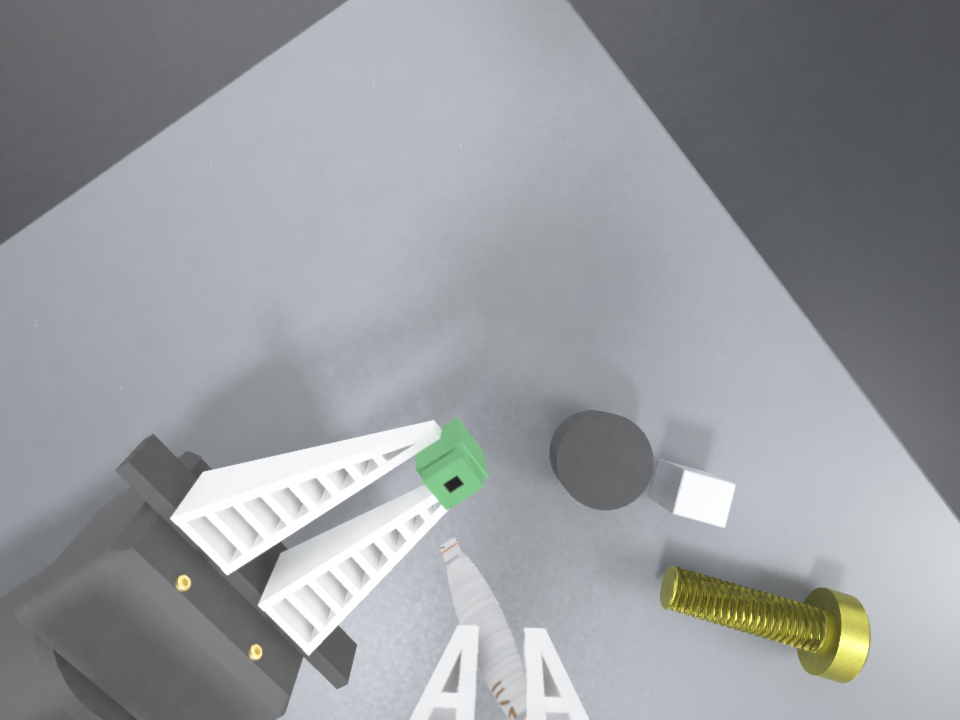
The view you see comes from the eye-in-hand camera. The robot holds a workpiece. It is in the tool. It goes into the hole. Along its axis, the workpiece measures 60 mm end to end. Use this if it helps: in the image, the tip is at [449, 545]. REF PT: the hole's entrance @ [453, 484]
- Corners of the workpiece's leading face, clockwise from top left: [440, 545], [453, 537], [458, 544], [445, 553]
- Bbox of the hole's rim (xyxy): [443, 475, 463, 492]
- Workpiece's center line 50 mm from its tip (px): [506, 677]
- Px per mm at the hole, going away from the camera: 3.0
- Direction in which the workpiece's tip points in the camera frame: [-0.26, -0.23, 0.94]
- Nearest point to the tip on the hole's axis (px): [459, 538]
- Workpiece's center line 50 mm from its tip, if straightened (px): [463, 703]
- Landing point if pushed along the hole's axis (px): [444, 490]

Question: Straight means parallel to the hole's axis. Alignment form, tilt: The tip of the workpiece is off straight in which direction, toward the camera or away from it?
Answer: The tip is off straight by 5° away from the camera.

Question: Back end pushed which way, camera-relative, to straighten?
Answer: Away from the camera.

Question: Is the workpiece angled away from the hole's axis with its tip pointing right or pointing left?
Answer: Left

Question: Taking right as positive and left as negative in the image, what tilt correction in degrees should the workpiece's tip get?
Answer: 10°

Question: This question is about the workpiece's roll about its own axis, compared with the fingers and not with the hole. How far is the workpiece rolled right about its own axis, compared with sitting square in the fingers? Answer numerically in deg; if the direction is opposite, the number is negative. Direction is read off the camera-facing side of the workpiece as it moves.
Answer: -32

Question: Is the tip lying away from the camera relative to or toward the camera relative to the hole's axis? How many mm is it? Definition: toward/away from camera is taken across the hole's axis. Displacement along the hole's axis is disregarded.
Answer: Away, 2 mm

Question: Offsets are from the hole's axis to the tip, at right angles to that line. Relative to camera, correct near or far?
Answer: Near
